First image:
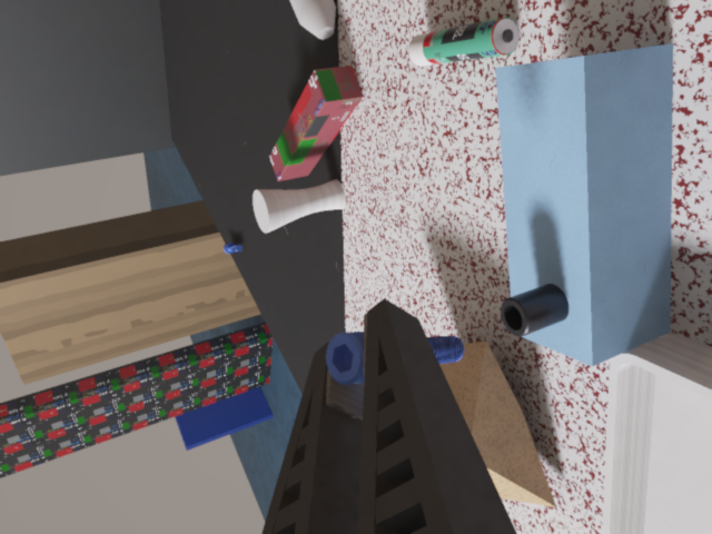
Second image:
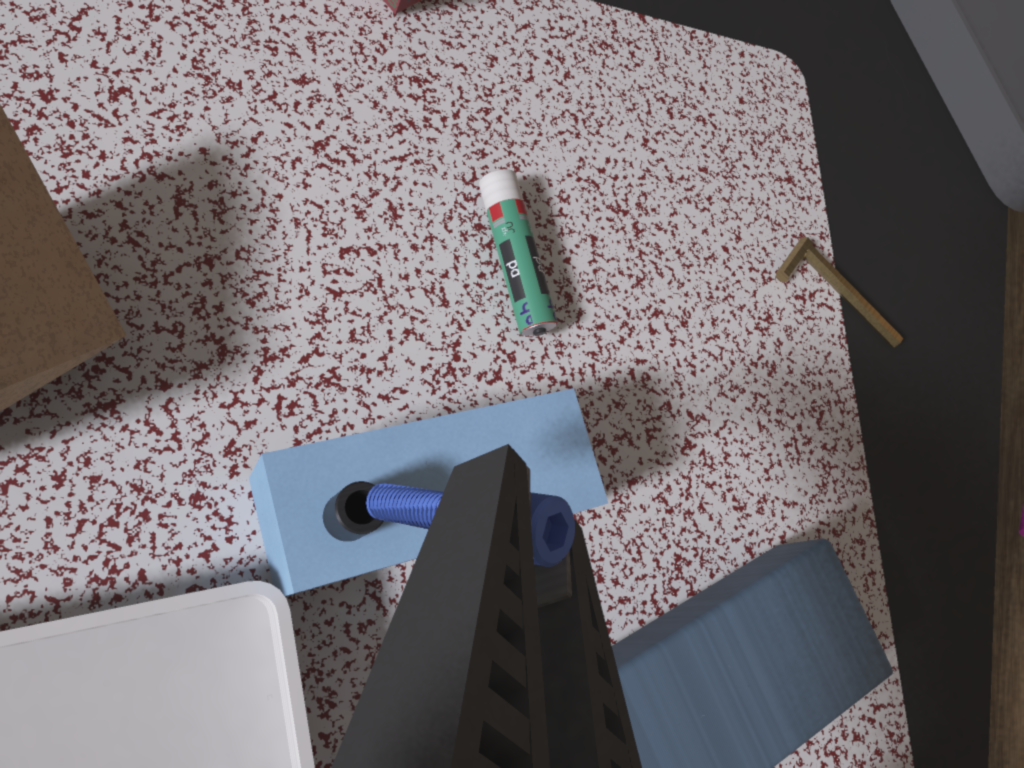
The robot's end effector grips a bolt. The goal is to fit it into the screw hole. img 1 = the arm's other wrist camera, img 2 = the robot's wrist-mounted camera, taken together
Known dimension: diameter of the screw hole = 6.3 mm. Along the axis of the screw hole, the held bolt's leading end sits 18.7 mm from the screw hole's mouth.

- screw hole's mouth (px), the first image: [513, 317]
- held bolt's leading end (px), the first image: [453, 348]
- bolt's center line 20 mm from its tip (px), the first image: [399, 353]
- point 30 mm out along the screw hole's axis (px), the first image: [407, 357]
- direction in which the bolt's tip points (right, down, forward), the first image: [0.66, 0.07, 0.75]
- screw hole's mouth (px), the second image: [362, 507]
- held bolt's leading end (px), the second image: [380, 500]
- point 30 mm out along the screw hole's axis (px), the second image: [404, 479]
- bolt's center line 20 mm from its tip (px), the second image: [466, 516]
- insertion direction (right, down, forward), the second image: [-0.37, 0.26, 0.89]
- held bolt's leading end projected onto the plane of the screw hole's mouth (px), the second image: [356, 515]
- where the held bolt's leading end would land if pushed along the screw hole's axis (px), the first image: [517, 324]
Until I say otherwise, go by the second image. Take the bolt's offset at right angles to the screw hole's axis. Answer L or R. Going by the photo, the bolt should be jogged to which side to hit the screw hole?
R
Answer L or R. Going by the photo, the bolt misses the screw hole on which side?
L
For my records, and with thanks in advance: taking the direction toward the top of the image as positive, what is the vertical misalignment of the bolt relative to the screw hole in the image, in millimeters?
-1.6 mm
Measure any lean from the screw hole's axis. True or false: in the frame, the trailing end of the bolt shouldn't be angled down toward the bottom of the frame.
True
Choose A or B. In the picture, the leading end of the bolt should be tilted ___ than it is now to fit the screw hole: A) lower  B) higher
A
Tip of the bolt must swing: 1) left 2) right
2
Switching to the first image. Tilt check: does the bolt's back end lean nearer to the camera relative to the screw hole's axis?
yes
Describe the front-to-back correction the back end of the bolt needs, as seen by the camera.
Leaning away from the camera
